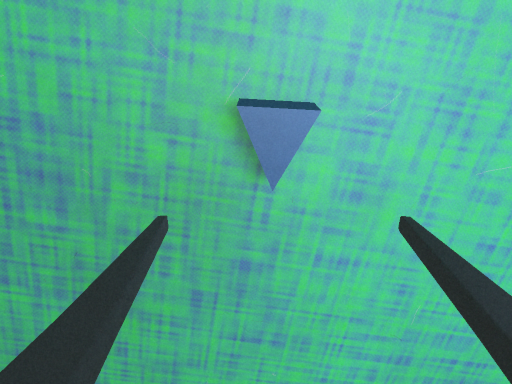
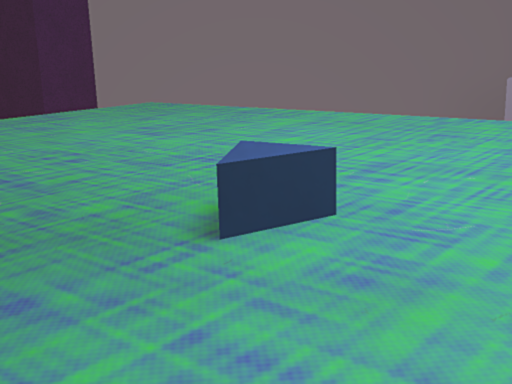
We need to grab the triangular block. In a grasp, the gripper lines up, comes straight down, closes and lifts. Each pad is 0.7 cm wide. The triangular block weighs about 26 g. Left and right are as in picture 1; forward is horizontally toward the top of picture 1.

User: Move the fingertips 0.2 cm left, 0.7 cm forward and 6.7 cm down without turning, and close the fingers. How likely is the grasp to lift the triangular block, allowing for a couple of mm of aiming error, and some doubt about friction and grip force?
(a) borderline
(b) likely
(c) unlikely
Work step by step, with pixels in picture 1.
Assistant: Open fingertips: (191, 154) and (354, 155)
Their height above the table: 2.2 cm
Way in: clear.
The fingers overlap it by 0.6 cm from their tips.
Width at the pads: 2.1 cm
Once gripped, the pads press on it about 25° from head-on.
Weight: about 26 g
Center of mass: (275, 131), 1.2 cm horizontally from the middle of where it's gripped
The pads can hold that.
Answer: b

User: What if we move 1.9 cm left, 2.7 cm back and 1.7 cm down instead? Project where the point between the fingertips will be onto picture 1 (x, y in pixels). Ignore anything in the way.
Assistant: (239, 254)

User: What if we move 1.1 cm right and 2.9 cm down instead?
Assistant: (302, 193)
